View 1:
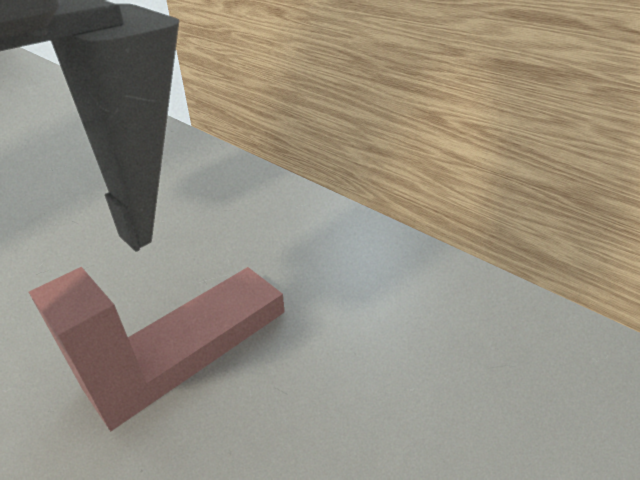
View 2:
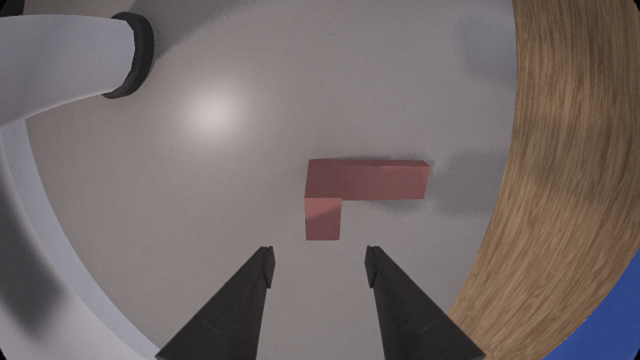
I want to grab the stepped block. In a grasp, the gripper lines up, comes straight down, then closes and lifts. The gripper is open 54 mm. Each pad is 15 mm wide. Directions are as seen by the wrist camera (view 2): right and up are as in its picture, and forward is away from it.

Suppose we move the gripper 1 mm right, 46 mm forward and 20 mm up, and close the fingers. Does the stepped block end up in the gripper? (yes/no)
yes

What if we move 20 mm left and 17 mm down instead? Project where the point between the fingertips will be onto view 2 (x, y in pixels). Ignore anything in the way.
(287, 280)

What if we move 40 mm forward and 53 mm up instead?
(319, 167)

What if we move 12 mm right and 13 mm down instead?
(339, 275)

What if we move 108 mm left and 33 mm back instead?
(134, 255)
